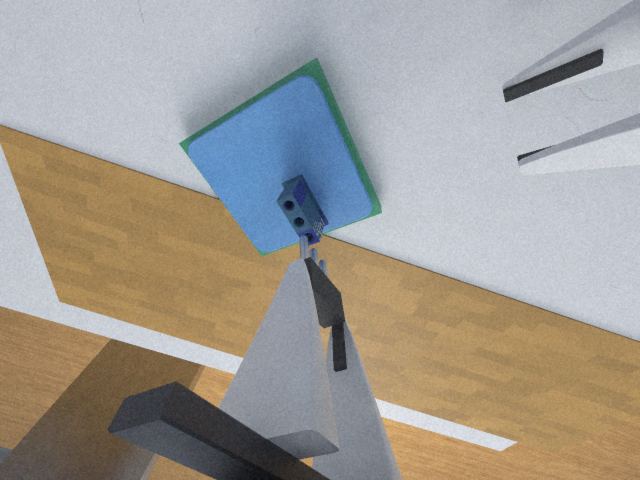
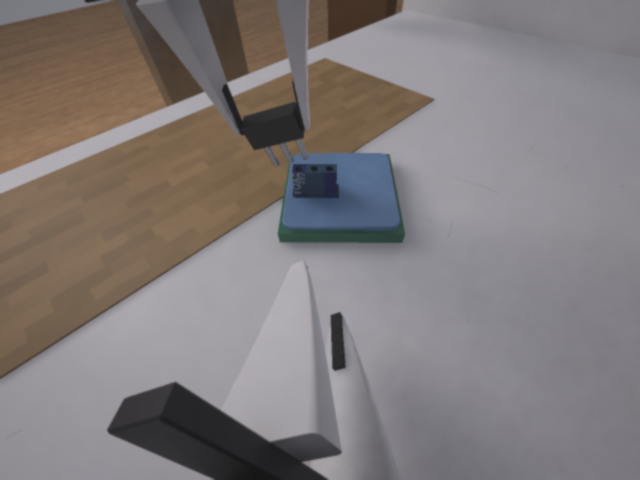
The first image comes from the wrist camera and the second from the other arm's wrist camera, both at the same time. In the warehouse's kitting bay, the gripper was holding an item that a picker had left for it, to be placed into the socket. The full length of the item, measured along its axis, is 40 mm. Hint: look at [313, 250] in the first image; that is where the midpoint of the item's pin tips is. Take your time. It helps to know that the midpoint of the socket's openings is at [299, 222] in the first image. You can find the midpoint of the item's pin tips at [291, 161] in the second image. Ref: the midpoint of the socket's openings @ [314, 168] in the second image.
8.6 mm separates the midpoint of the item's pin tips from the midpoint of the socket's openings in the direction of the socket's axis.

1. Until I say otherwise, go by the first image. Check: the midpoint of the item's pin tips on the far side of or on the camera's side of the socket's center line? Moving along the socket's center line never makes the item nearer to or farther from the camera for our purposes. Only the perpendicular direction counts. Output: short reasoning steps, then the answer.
The first image: leading end at [313, 250], socket at [299, 222]
The second image: leading end at [291, 161], socket at [314, 168]
Let g be the gap along the axis, d the offset away from the first image's camera, and s the offset to the right in the first image
s ≈ 13.5 mm
In the first image it looks 12.8 mm out along the axis: 0.54 g + 0.84 d - 0.06 s = 12.8
In the second image it looks 6.2 mm out along the axis: 0.79 g + 0.46 d - 0.41 s = 6.2
Solving: g = 8.7 mm, d = 10.6 mm
So: far side

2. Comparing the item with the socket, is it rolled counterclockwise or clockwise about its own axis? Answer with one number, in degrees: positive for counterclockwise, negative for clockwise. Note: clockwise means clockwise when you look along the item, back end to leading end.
-1

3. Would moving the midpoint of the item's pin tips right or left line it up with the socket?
left

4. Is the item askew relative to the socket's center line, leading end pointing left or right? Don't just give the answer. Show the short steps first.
Leading end at [313, 250]
30 mm back along its center line: [317, 292]
If it were straight, that would be at [304, 285]
The difference has a component of 15.1 px right
At about 1.94 px/mm, that's 15.1 / 1.94 = 7.8 mm
Its back end leans asin(7.8 / 30) = 15° that way, so its leading end points left
So: left

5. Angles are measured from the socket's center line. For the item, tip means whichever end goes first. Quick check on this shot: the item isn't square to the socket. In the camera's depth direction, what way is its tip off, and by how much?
Toward the camera, 7°

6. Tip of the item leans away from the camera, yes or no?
No
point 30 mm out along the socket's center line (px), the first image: [287, 251]
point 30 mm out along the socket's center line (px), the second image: [312, 133]
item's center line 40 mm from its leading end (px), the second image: [267, 115]
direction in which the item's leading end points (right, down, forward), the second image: [0.30, 0.50, 0.81]
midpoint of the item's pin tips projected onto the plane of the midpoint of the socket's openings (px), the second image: [292, 170]
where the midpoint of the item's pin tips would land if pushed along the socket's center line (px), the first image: [315, 242]

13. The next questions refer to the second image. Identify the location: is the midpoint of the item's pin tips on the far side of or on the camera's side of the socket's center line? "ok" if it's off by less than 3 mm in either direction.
ok

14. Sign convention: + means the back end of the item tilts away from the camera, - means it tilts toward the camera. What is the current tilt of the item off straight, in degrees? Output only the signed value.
-4
